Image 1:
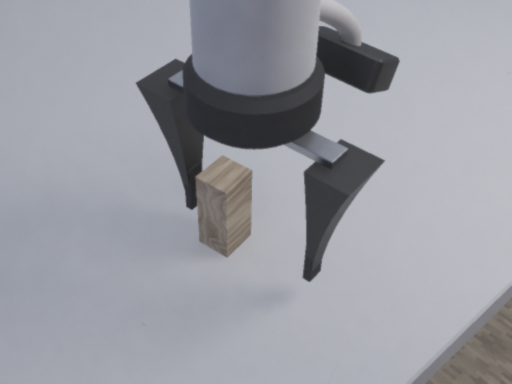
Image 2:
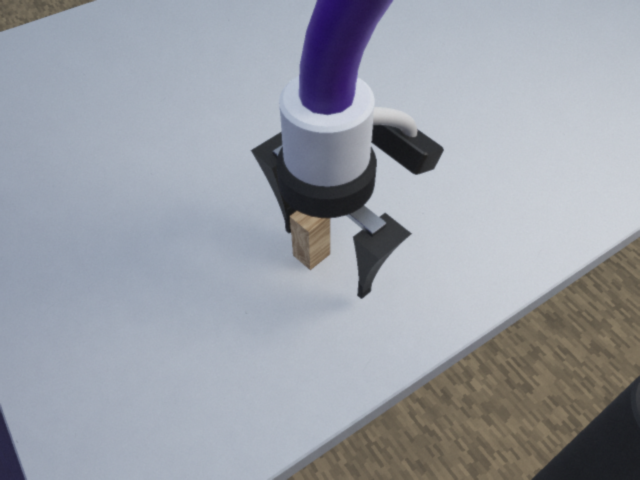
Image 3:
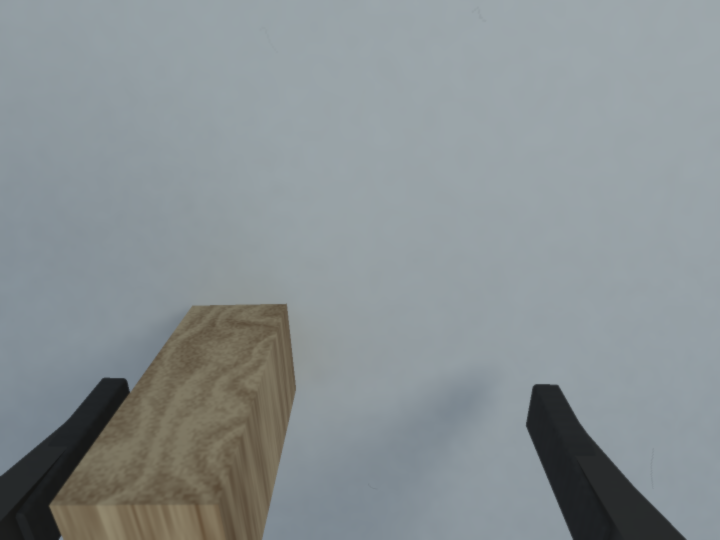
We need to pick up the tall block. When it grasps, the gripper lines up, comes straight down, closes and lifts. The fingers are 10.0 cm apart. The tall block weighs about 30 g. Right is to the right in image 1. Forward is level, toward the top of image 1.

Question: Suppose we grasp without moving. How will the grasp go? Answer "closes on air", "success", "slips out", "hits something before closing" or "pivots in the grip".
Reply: success
